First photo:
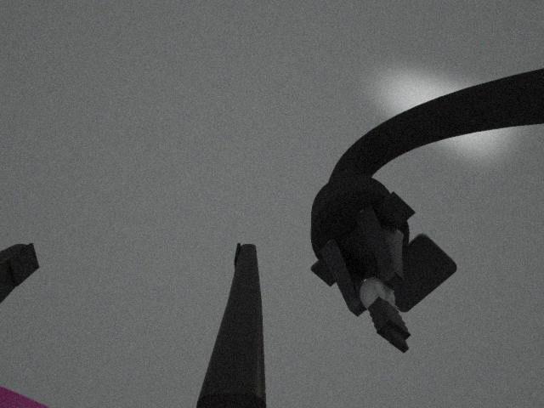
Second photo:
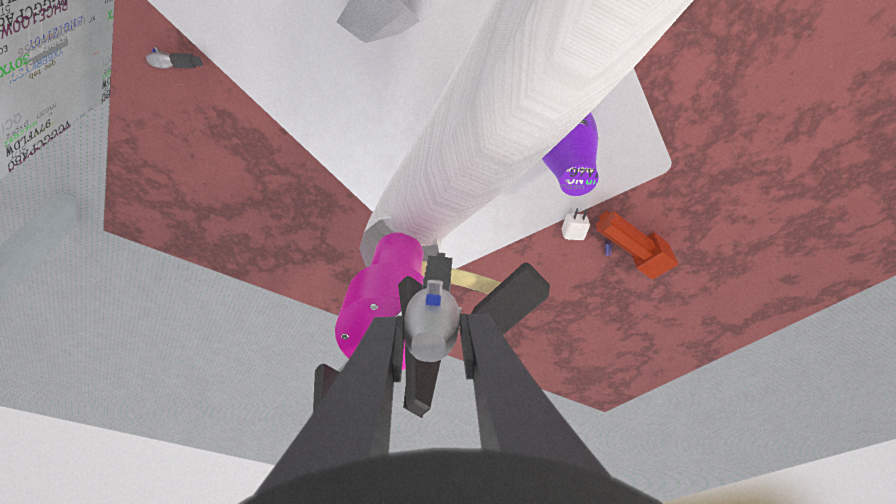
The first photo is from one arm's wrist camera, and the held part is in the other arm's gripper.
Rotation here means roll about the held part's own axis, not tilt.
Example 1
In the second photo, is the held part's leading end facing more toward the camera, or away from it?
Away

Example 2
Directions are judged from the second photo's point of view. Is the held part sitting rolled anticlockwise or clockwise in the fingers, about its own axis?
Clockwise
